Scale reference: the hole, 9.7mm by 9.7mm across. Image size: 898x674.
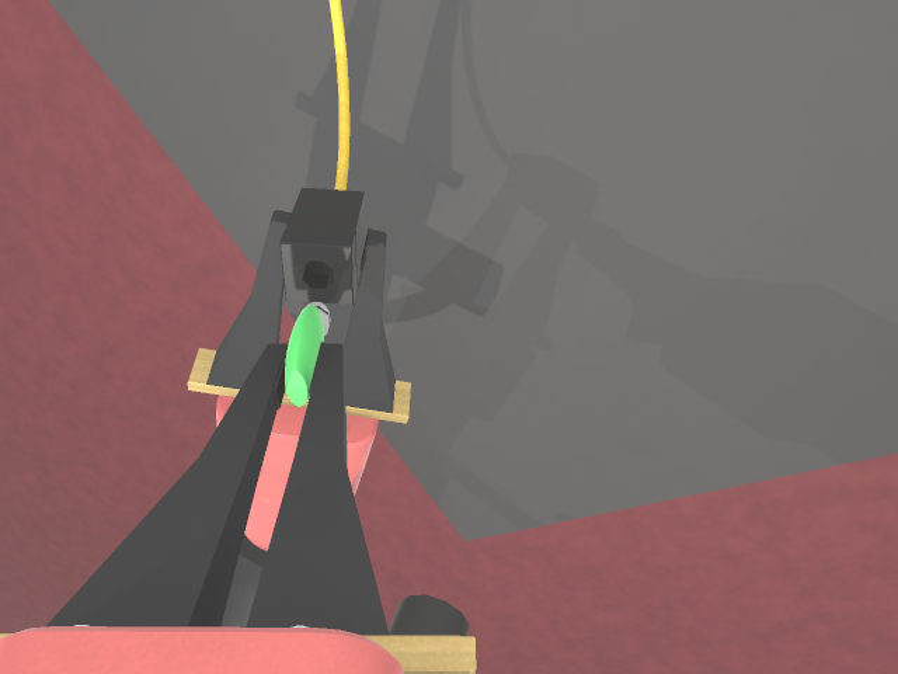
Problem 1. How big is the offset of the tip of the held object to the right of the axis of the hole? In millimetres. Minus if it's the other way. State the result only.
+2.7

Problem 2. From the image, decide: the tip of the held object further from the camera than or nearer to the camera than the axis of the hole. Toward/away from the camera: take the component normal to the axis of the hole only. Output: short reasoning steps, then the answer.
Leading end at (317, 308), hole at (317, 275)
Gap along the axis ≈ 2.4 mm
Pushed straight in, it lands at (319, 303)
Its miss has a component of 27.2 px further from the camera
Scale that way ≈ 2.66 px/mm
Offset = 27.2 / 2.66 = 10.2 mm
Final answer: Further

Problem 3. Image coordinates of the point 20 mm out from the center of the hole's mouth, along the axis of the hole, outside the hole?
(306, 314)

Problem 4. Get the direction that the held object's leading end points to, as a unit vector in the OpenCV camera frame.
[0.00, -0.62, 0.79]

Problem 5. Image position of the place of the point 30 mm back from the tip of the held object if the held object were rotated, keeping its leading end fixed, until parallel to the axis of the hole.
(300, 372)

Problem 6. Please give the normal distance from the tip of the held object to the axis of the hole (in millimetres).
10.5 mm
